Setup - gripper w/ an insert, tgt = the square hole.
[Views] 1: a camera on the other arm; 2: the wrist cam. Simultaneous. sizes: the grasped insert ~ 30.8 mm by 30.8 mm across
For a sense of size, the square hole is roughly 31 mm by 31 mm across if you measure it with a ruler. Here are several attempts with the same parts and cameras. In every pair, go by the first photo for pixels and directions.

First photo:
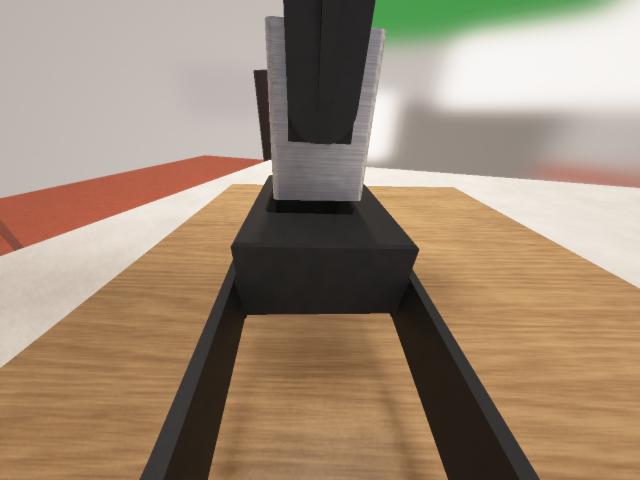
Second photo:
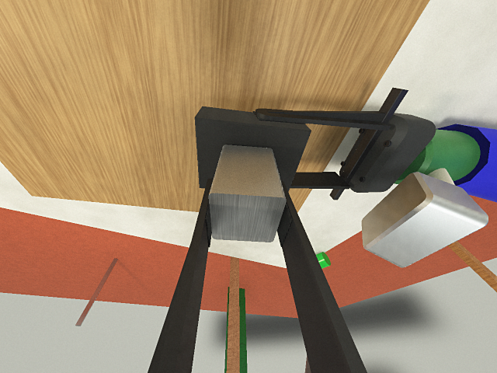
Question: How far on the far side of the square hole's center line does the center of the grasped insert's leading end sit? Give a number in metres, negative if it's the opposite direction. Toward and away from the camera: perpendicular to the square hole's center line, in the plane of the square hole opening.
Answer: +0.0008

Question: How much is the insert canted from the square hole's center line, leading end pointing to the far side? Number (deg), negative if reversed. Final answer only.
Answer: -4

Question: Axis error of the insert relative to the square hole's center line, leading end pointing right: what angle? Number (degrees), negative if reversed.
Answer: 0
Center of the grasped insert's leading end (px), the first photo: [314, 188]
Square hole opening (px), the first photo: [309, 197]
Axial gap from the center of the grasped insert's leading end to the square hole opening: 0.0034 m

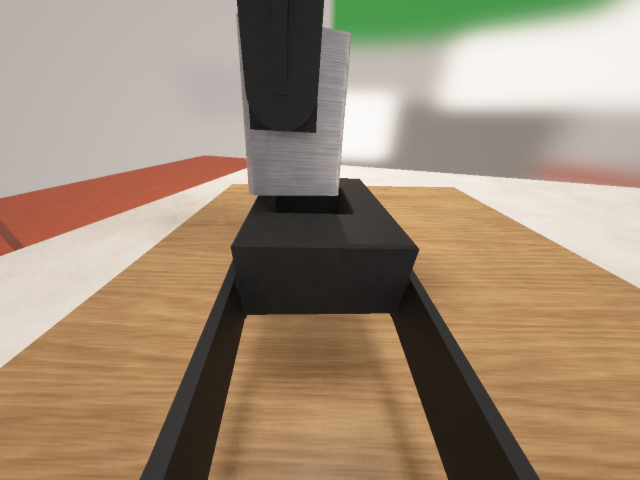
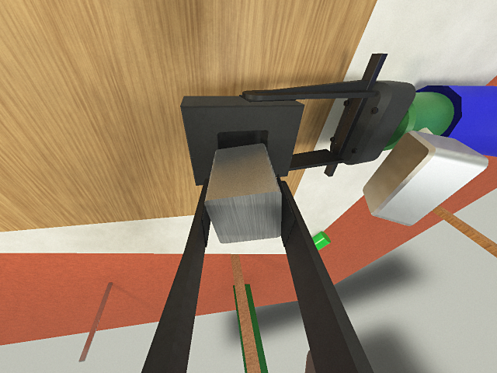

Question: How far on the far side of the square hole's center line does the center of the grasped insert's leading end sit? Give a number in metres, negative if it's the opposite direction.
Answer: +0.0006

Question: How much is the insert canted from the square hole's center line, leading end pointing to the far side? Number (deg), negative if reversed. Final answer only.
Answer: -10
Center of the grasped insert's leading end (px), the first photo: [291, 188]
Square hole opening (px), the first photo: [309, 197]
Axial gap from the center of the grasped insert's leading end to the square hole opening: 0.0031 m
